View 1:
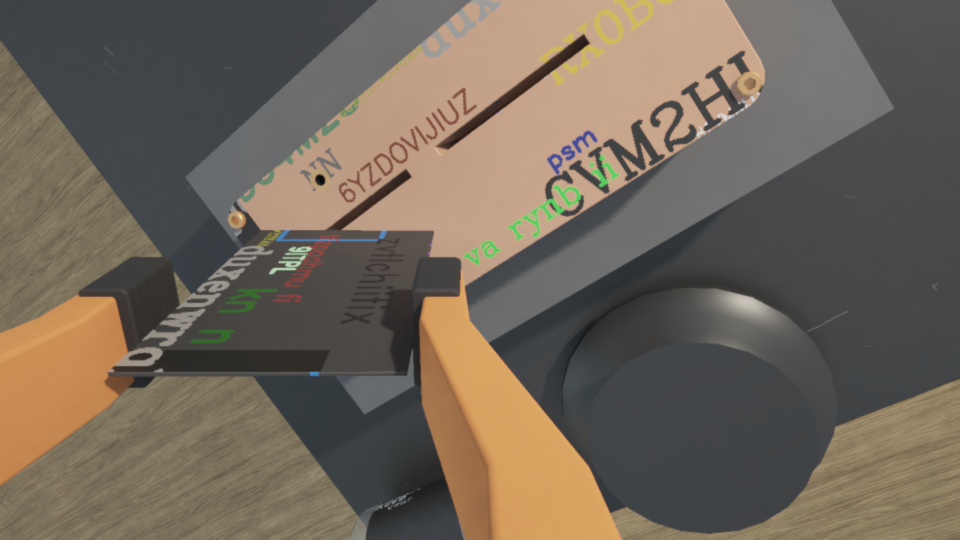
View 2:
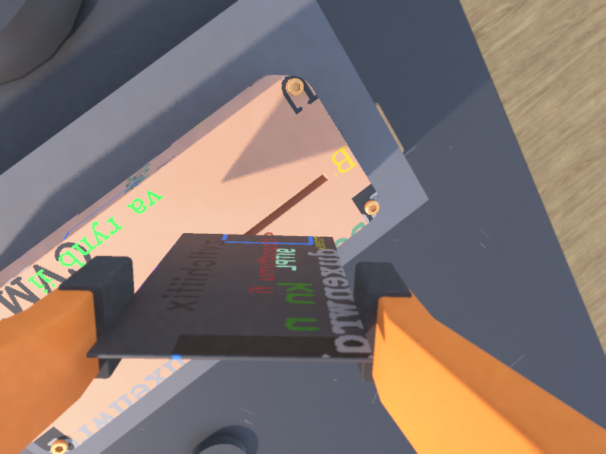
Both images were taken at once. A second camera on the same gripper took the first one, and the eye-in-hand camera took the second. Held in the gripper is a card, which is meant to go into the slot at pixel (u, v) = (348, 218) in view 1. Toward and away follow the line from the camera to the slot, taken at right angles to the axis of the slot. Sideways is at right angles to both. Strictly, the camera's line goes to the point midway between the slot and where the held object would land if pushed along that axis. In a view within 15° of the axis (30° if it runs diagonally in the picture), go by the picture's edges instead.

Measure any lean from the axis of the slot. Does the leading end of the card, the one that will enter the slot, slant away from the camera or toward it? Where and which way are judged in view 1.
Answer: away
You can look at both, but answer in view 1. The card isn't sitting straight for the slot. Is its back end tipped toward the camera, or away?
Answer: Toward
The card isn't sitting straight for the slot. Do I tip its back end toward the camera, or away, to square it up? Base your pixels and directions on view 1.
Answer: Away
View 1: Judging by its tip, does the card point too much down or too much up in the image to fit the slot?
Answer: up
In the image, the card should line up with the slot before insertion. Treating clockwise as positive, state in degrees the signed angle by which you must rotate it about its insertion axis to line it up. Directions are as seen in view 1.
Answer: -37°
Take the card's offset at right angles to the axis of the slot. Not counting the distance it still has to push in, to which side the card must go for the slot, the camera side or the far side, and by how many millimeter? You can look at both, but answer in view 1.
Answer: To the far side, 8 mm.
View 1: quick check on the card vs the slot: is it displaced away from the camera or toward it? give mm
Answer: toward the camera, 8 mm
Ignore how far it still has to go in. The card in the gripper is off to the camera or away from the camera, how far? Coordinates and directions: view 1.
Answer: To the camera, 8 mm.
